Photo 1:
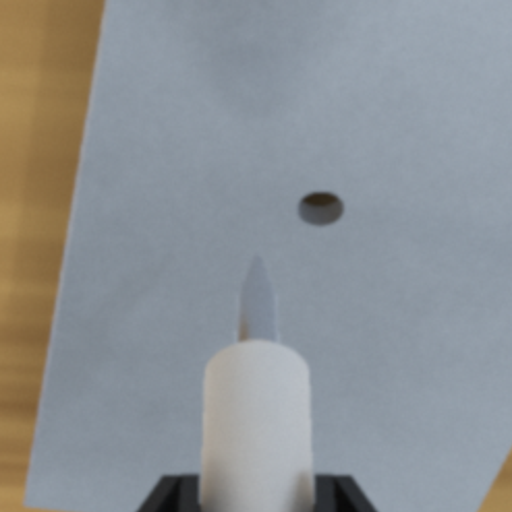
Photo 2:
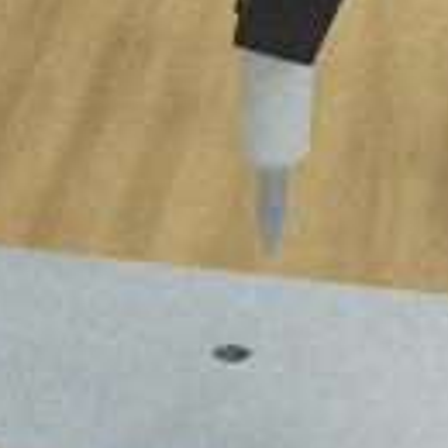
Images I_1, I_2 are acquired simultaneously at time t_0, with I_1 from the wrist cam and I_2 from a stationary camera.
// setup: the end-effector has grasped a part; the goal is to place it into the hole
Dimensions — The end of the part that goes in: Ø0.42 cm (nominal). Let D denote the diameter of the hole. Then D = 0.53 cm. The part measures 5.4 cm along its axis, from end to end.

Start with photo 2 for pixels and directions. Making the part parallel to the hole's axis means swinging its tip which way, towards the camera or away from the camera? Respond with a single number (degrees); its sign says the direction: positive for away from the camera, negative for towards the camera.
0
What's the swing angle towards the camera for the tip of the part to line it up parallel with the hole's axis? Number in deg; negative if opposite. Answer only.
0
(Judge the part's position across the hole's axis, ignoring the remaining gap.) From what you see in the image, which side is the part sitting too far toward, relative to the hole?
The right
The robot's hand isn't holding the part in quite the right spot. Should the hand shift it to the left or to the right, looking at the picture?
It should shift it to the left.
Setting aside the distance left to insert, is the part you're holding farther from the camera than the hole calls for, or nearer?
Farther
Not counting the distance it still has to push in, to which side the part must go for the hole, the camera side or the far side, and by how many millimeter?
To the camera side, 7.0 mm.
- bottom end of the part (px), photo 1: (257, 254)
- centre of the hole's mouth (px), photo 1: (320, 208)
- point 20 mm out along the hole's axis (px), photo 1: (326, 344)
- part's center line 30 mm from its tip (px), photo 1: (257, 491)
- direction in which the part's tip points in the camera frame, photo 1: [0.00, -0.73, 0.68]
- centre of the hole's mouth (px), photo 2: (232, 353)
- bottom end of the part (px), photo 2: (269, 256)
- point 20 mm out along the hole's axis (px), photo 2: (236, 221)
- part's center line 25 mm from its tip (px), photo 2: (275, 89)
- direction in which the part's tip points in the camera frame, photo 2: [-0.09, 0.93, 0.37]
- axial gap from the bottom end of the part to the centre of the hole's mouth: 11.8 mm
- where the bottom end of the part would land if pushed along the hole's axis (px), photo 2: (266, 332)
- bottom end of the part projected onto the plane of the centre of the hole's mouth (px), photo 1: (257, 177)
